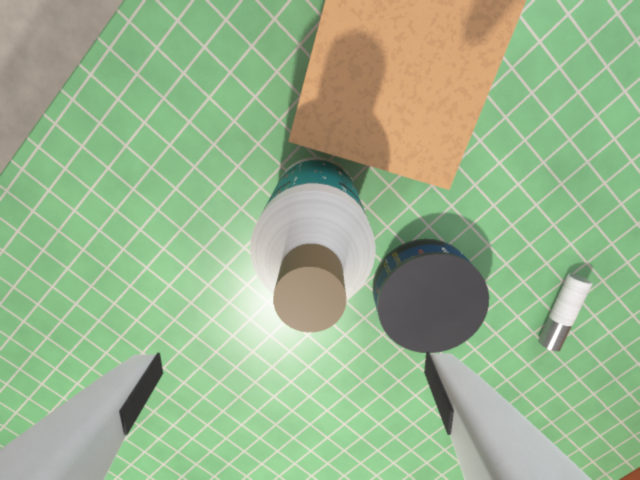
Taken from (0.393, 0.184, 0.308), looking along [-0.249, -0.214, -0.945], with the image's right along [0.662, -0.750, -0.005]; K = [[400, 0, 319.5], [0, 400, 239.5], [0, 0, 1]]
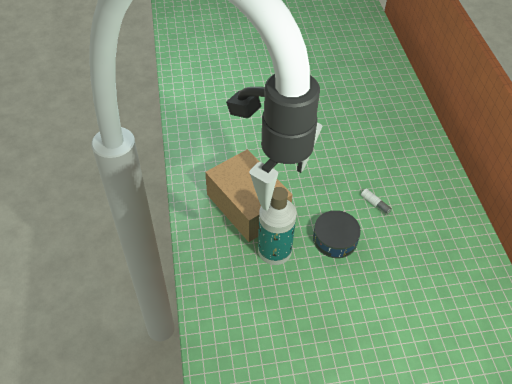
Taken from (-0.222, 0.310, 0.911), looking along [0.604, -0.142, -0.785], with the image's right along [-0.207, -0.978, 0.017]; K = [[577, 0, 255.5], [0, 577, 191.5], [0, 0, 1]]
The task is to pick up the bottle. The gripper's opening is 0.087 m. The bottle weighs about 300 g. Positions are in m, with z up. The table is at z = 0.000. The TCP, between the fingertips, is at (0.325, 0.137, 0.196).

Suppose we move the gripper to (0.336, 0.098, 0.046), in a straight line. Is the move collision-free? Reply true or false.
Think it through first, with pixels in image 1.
Path of the gripper's tip: (293, 362) to (359, 251)
Height above the table: 0.196 m to 0.046 m
After 0.097 m, a finger hits the bottle at (262, 283).
Answer: false
